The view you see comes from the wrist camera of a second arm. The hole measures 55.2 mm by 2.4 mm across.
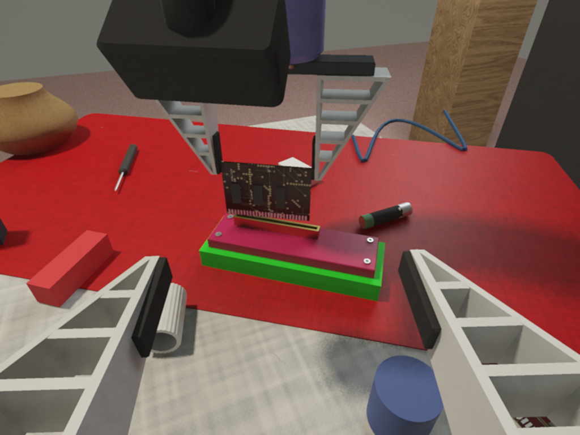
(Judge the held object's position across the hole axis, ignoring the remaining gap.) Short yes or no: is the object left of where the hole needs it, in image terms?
Yes

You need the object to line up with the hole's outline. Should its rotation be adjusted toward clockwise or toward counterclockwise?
It should be adjusted toward clockwise.

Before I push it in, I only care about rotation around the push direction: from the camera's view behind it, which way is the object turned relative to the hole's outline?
Counterclockwise

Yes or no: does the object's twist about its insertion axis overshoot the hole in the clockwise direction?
No
